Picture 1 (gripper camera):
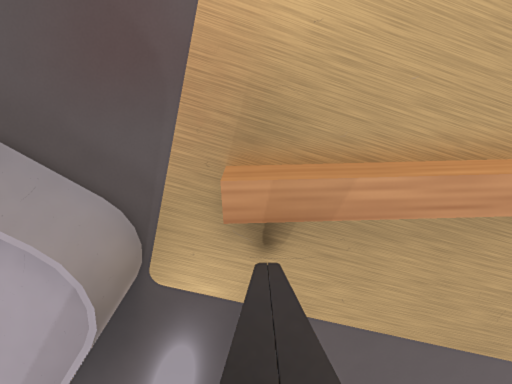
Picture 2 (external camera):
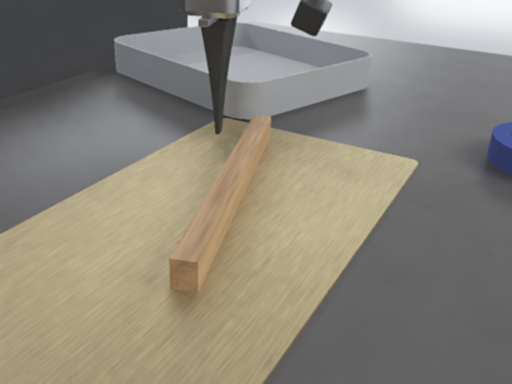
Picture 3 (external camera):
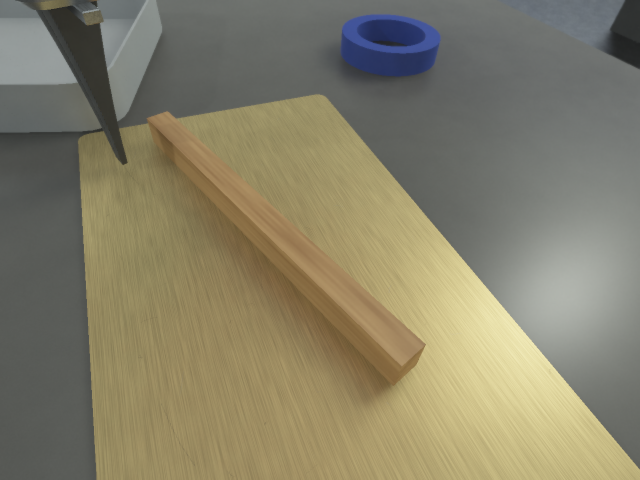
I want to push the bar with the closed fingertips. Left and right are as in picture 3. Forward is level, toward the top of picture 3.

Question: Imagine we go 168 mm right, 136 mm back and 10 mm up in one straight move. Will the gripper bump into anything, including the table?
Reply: Yes
